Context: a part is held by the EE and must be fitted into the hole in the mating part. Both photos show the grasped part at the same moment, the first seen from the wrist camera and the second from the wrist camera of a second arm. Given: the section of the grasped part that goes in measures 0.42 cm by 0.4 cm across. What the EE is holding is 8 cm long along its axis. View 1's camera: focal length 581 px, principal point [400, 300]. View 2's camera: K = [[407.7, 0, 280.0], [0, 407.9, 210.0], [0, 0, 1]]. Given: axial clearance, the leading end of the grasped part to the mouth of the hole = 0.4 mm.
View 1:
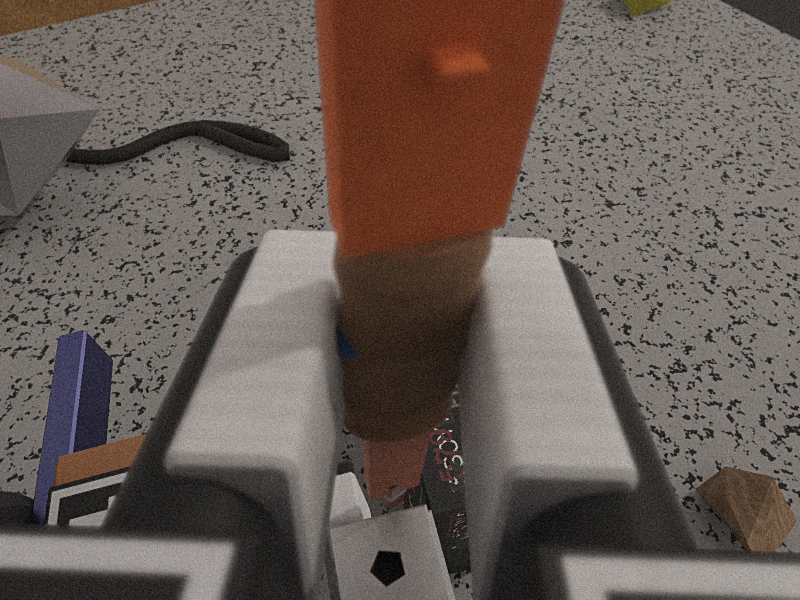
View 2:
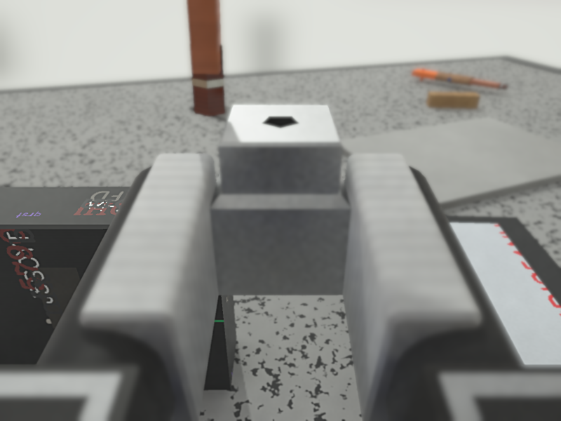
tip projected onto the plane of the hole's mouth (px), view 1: [390, 495]
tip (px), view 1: [390, 495]
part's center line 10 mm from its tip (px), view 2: [206, 34]
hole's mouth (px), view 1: [387, 566]
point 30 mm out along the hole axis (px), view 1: [381, 488]
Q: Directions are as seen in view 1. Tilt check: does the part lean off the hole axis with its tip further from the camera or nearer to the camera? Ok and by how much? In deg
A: 1 deg further
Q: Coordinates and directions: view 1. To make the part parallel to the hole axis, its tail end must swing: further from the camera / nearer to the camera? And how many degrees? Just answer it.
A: 1 deg further
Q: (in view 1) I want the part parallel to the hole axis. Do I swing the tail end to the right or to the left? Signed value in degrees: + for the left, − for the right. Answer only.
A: 3
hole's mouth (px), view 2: [280, 121]
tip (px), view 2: [210, 112]
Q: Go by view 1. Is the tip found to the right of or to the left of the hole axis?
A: right
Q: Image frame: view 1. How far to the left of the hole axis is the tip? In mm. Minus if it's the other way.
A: -1
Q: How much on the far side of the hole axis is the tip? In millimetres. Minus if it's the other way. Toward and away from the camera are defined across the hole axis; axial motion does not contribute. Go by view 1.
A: 10
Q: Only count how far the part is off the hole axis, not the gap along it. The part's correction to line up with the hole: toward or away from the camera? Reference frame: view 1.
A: Toward
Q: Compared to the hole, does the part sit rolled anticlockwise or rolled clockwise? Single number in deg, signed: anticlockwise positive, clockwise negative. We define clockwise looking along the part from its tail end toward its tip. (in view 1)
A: 4
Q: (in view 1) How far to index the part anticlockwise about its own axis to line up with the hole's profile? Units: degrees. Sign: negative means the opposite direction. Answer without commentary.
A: -4
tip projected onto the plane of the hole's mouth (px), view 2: [210, 115]
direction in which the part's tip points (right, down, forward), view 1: [-0.05, 0.61, 0.79]
